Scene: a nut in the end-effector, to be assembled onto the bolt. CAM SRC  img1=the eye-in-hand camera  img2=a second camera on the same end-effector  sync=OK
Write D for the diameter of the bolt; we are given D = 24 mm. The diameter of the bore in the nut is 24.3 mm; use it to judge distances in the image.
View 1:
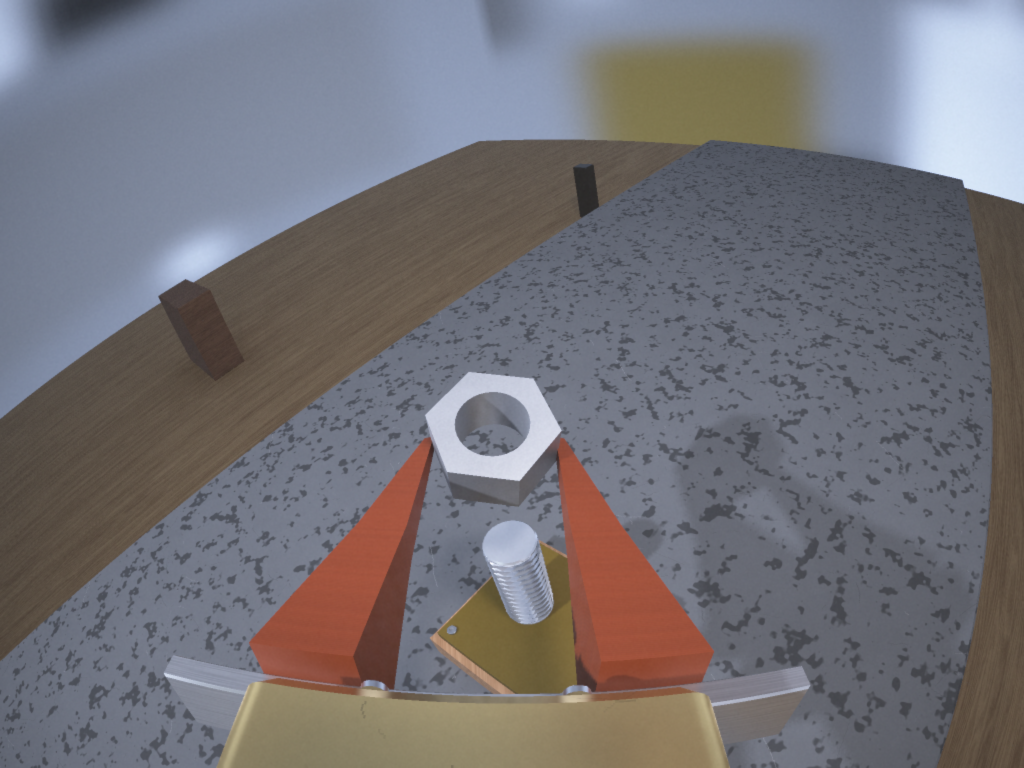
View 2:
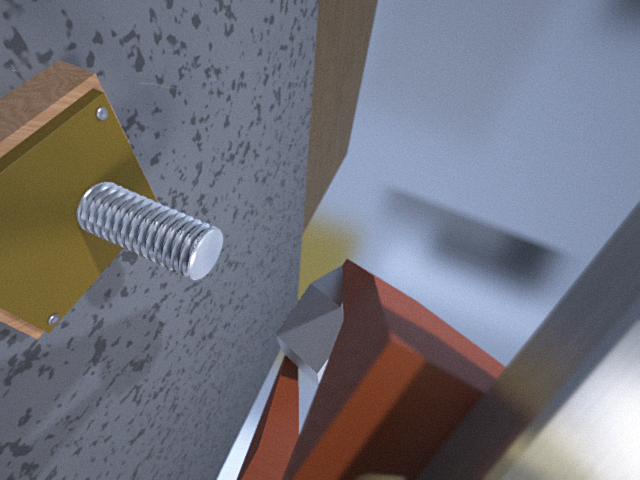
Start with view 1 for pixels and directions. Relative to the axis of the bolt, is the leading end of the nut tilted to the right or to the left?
left
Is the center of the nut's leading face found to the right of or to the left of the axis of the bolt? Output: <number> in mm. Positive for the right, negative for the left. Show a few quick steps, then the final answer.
Leading end at [494, 453], bolt at [509, 541]
Gap along the axis ≈ 48.0 mm
Pushed straight on, it lands at [518, 534]
Its miss has a component of 10.2 px to the right
Scale that way ≈ 2.43 px/mm
Offset = 10.2 / 2.43 = 4.2 mm
Final answer: 4.2
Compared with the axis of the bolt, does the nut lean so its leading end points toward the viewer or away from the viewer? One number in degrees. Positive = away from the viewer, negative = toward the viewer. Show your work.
Leading end at [494, 453]
20 mm back along its center line: [492, 423]
If it were straight, that would be at [481, 410]
The difference has a component of 12.7 px toward the viewer
At about 1.93 px/mm, that's 12.7 / 1.93 = 6.6 mm
Its tail end leans asin(6.6 / 20) = 19° that way, so its leading end points away from the viewer
Final answer: 19
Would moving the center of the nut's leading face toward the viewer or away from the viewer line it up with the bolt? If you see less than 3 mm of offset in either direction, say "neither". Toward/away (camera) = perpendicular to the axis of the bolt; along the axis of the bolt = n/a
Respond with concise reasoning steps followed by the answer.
View 1: leading end at [494, 453], bolt at [509, 541]
View 2: leading end at [313, 308], bolt at [208, 254]
Let g be the gap along the axis, d the offset away from view 1's camera, and s the offset to the right in view 1
s ≈ 4.2 mm
In view 1 it looks 31.0 mm out along the axis: 0.61 g + 0.79 d - 0.01 s = 31.0
In view 2 it looks 45.7 mm out along the axis: 0.92 g + 0.33 d + 0.21 s = 45.7
Solving: g = 47.9 mm, d = 2.3 mm
Final answer: neither
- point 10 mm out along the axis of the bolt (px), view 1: [504, 526]
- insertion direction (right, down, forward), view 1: [0.18, 0.79, 0.59]
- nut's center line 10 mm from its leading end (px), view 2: [332, 324]
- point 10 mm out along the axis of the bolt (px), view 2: [229, 264]
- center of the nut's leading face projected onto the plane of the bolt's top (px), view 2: [209, 261]
